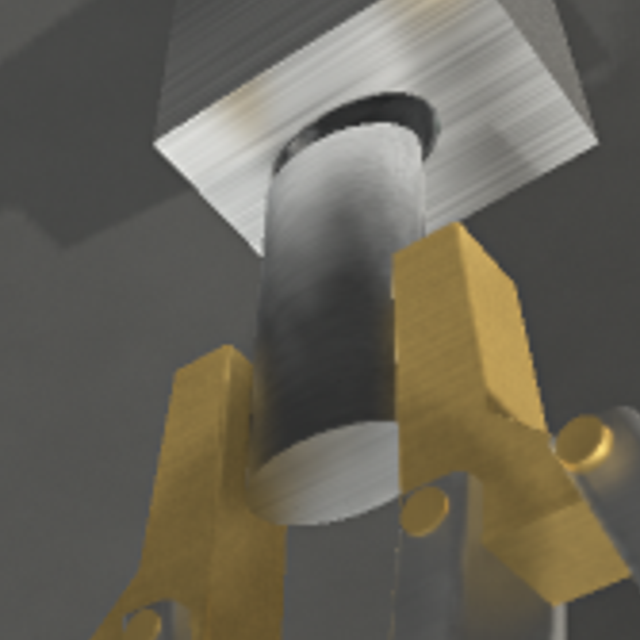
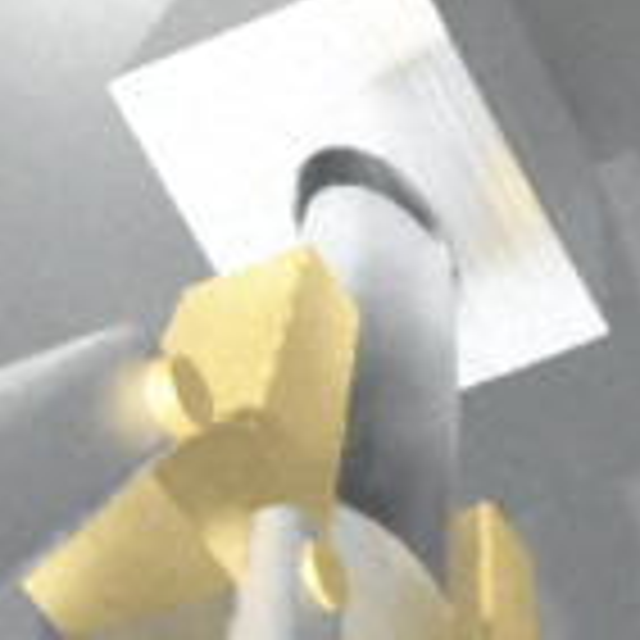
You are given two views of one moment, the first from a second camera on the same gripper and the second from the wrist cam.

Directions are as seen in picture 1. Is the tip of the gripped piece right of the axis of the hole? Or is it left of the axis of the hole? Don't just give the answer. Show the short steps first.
Leading end at (342, 176), hole at (354, 154)
Gap along the axis ≈ 3.1 mm
Pushed straight in, it lands at (341, 162)
Its miss has a component of 13.1 px left
Scale that way ≈ 7.81 px/mm
Offset = 13.1 / 7.81 = 1.7 mm
Answer: left

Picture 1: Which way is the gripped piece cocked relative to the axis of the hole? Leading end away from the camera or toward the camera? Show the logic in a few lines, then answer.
If it were straight, the gripped piece would be seen about 36° from end-on
It's seen about 39° from end-on
Its tail end leans 39 - 36 = 3° away from the camera, so its leading end points toward the camera
Answer: toward

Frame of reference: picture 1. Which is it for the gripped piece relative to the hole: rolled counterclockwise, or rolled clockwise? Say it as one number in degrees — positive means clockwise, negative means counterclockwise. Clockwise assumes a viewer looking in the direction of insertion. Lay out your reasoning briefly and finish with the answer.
Across its leading end, its midline runs from (274, 216) to (414, 135)
Matched to the hole, that would run from (272, 214) to (415, 137)
So it's rolled about 2° counterclockwise
Answer: -2

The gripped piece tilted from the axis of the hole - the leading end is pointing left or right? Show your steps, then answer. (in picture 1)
Leading end at (342, 176)
30 mm back along its center line: (340, 346)
If it were straight, that would be at (349, 336)
The difference has a component of 9.8 px left
At about 9.11 px/mm, that's 9.8 / 9.11 = 1.1 mm
Its tail end leans asin(1.1 / 30) = 2° that way, so its leading end points right
Answer: right
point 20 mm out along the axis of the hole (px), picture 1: (360, 252)
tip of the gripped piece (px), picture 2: (381, 274)
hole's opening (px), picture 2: (374, 244)
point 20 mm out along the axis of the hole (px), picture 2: (351, 343)
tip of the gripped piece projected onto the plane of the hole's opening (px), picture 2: (384, 259)
